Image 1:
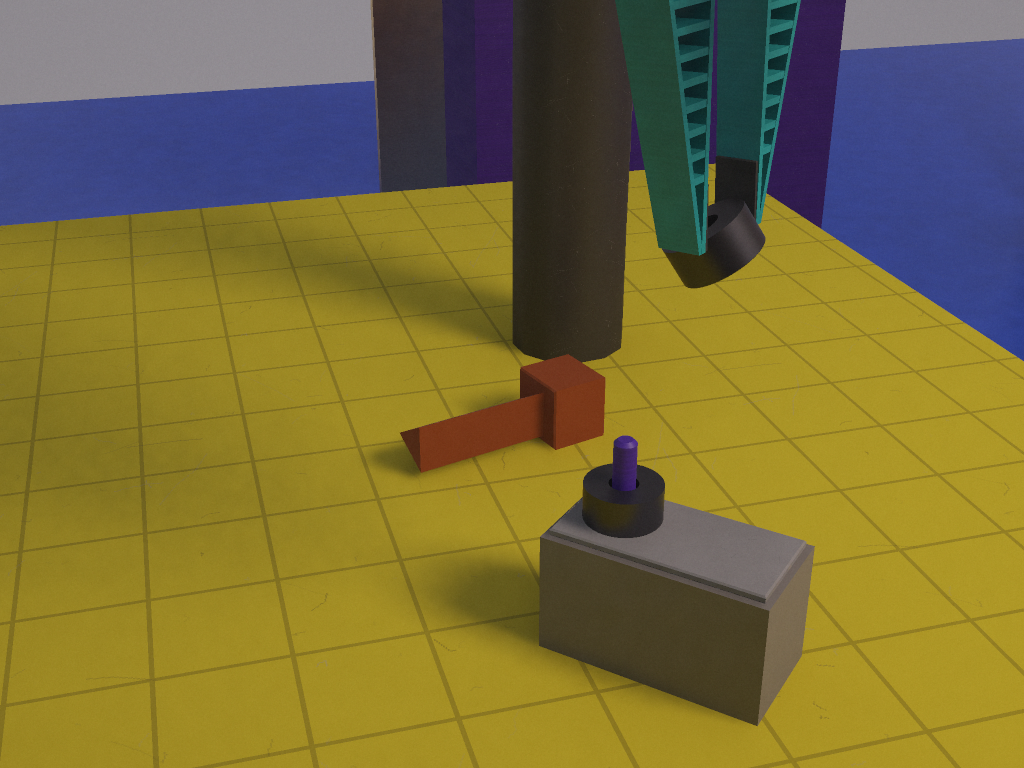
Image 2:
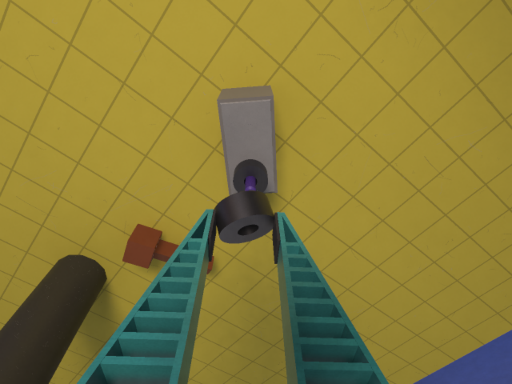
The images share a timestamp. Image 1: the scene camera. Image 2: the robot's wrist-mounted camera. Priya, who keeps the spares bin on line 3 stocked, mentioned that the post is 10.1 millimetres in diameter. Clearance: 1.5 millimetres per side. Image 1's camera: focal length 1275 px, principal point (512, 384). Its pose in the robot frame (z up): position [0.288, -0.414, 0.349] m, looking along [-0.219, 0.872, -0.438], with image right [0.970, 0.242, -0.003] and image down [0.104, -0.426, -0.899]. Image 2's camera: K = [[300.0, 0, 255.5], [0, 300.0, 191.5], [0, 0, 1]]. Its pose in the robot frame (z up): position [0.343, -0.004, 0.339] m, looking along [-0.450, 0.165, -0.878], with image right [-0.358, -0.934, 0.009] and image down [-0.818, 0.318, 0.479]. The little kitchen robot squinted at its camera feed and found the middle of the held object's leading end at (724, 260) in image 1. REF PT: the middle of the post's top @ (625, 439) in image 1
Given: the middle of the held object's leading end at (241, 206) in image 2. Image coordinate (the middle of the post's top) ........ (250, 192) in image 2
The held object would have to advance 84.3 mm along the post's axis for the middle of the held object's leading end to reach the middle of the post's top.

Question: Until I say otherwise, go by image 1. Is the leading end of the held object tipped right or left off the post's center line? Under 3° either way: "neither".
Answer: Right
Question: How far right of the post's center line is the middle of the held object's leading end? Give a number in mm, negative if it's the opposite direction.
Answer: +34.2
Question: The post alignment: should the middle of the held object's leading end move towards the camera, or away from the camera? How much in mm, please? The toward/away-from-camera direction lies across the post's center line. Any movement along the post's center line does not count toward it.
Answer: 12.3 mm away
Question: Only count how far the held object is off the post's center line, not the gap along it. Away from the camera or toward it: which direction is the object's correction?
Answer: Away from the camera.
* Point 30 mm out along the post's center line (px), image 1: (628, 373)
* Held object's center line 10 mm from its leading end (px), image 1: (711, 239)
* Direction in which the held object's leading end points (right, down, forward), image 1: [0.54, 0.77, 0.32]
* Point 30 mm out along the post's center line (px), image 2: (250, 209)
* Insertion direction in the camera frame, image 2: [-0.01, -0.48, 0.88]
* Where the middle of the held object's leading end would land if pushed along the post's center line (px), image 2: (244, 155)
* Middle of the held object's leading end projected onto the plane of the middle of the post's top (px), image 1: (709, 459)
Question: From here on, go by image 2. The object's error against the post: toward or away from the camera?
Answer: Toward
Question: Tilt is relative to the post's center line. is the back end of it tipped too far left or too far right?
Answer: right
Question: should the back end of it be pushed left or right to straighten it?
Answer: left
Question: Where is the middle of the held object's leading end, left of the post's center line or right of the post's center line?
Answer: Left
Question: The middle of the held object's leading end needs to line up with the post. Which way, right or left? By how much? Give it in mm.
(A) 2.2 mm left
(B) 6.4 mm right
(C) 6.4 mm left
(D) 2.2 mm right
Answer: B
